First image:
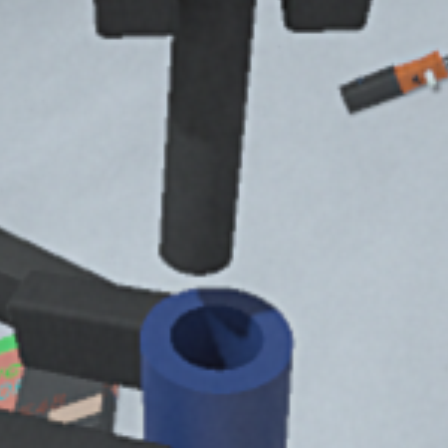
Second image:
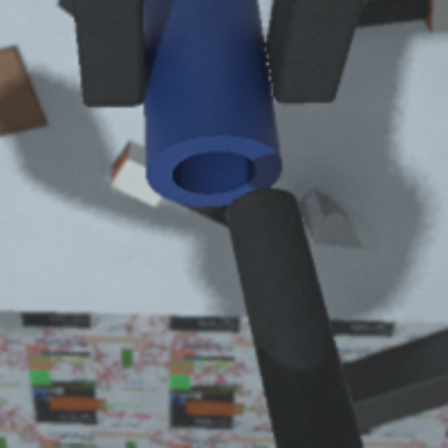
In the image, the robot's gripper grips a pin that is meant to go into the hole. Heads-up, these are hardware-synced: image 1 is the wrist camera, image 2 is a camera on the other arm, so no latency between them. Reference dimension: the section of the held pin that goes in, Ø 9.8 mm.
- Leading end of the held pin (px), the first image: (195, 257)
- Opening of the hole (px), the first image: (216, 336)
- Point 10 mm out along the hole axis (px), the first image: (217, 275)
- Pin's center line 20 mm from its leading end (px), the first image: (205, 120)
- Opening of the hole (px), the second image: (213, 173)
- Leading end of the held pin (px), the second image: (260, 203)
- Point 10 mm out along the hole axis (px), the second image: (219, 235)
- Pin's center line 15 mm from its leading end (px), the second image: (285, 309)
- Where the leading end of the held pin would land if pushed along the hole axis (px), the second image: (254, 155)
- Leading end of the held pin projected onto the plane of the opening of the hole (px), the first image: (195, 302)

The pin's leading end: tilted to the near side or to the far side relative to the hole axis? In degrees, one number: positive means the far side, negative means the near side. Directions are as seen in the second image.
-2.6

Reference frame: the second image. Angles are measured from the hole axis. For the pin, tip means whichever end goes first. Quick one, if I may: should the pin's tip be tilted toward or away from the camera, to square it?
Away

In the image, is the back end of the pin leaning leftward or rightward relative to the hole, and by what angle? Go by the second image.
Rightward, 6.0°

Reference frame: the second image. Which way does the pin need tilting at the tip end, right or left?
Right

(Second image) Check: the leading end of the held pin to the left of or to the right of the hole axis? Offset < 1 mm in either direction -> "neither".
Right

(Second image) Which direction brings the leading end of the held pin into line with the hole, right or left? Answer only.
Left

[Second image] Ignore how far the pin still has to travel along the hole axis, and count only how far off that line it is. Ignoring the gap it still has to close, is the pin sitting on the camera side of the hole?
Yes

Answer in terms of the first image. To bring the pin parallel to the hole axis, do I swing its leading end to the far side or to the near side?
Far side

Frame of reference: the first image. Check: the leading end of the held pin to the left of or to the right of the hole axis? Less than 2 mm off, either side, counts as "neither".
Left

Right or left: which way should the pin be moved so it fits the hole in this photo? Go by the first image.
right
